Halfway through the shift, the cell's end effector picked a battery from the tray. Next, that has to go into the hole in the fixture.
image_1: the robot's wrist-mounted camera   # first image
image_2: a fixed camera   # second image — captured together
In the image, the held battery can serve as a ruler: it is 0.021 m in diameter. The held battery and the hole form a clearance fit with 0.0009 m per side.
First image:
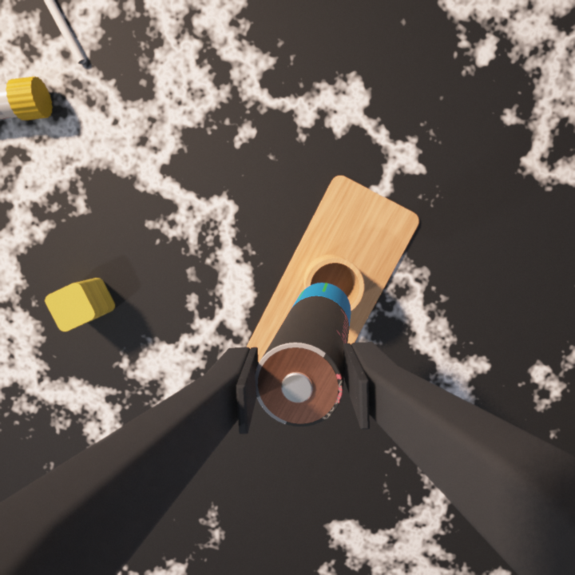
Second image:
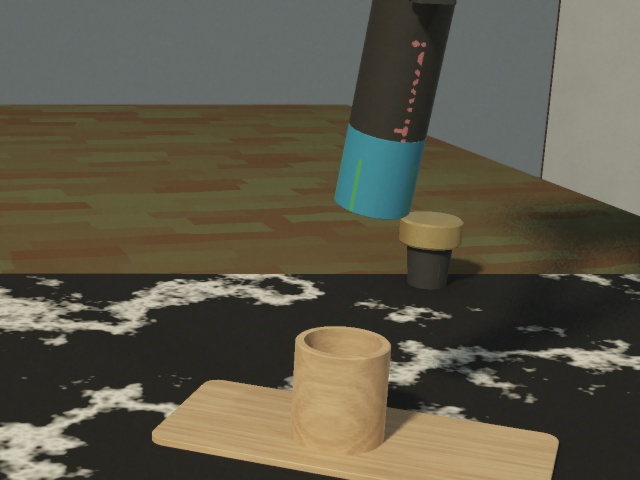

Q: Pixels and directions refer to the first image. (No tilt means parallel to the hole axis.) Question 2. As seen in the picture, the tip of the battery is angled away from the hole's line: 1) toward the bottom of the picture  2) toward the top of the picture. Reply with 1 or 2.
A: 2
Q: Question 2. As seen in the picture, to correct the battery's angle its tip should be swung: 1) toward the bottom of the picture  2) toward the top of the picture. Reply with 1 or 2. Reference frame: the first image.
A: 1
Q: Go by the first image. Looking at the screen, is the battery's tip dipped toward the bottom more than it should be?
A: No
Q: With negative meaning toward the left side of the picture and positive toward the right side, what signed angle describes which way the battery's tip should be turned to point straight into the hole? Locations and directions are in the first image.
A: -8°
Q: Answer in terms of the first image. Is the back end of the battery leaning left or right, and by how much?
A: Left, 8°
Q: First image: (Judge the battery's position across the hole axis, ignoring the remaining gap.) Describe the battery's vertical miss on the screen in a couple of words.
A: Too far down
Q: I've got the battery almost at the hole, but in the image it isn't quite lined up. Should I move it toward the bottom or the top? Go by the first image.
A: top
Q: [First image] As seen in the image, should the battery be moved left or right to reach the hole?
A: Right
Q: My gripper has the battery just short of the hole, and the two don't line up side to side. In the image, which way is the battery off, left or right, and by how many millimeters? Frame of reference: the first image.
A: Left, 8 mm
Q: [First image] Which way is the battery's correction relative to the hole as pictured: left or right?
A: Right
